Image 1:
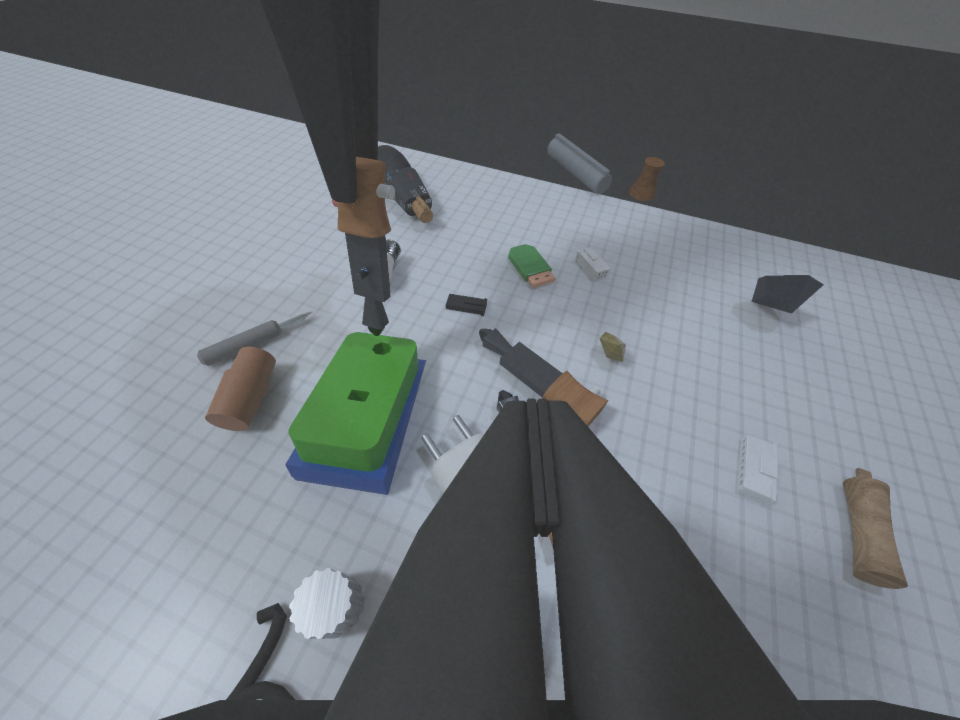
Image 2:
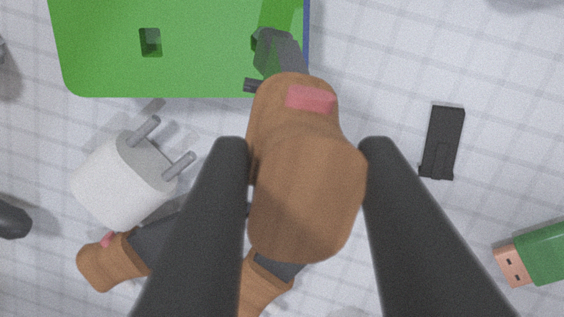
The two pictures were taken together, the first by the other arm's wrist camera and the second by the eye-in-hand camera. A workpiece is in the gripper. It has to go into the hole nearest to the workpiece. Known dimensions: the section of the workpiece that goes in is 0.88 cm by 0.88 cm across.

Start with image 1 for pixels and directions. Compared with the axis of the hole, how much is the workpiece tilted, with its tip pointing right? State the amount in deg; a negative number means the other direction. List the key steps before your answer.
Tip at (377, 334)
50 mm back along its center line: (366, 247)
If it were straight, that would be at (363, 251)
The difference has a component of 3.8 px right
At about 2.2 px/mm, that's 3.8 / 2.2 = 1.7 mm
Its tail end leans asin(1.7 / 50) = 2° that way, so its tip points left
Answer: -2
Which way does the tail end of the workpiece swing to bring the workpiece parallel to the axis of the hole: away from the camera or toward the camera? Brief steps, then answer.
If it were straight, the workpiece would be seen about 51° from end-on
It's seen about 56° from end-on
Its tail end leans 56 - 51 = 5° away from the camera, so its tip points toward the camera
Answer: Toward
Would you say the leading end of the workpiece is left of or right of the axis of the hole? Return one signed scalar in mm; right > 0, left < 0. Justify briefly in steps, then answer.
Tip at (377, 334), hole at (382, 348)
Gap along the axis ≈ 8.8 mm
Pushed straight in, it lands at (378, 345)
Its miss has a component of 2.9 px left
Scale that way ≈ 1.81 px/mm
Offset = 2.9 / 1.81 = 1.6 mm
Answer: -1.6
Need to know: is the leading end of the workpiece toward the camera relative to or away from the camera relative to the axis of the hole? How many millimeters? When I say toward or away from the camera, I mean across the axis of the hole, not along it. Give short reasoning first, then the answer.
Image 1: tip at (377, 334), hole at (382, 348)
Image 2: tip at (271, 43), hole at (266, 42)
Let g be the gap along the axis, d the offset away from image 1's camera, and s the offset to the right in image 1
s ≈ -1.6 mm
In image 1 it looks 8.2 mm out along the axis: 0.76 g + 0.65 d = 8.2
In image 2 it looks 1.3 mm across the axis (right is positive): 0.87 d + 0.5 s = 1.3
Solving: g = 8.7 mm, d = 2.4 mm
Answer: 2.4 mm away
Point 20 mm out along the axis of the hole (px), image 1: (377, 320)
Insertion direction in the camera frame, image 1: [-0.06, 0.73, 0.69]
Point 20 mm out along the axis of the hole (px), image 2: (265, 63)
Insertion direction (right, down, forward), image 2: [0.00, -0.48, 0.88]
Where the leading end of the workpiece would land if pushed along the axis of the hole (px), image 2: (271, 35)
